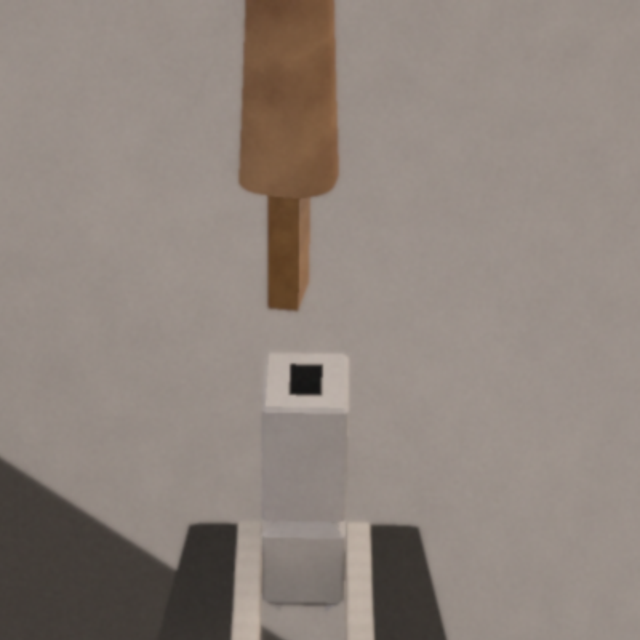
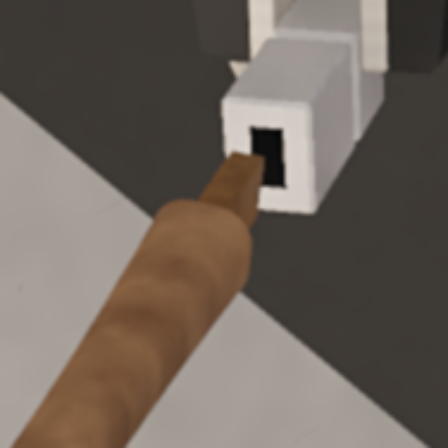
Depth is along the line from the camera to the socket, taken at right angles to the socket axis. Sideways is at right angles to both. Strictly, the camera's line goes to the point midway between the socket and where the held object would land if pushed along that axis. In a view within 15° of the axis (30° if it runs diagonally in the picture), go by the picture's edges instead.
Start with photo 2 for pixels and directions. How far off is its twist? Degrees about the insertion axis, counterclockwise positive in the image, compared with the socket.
-9
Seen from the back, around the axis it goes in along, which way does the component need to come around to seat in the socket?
Counterclockwise
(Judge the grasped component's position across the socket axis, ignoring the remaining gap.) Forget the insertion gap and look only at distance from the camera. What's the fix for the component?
Move it away from the camera.
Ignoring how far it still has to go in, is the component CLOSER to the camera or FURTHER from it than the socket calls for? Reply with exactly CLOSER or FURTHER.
CLOSER
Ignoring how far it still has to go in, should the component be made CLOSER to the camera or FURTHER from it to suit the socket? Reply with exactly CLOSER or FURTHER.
FURTHER
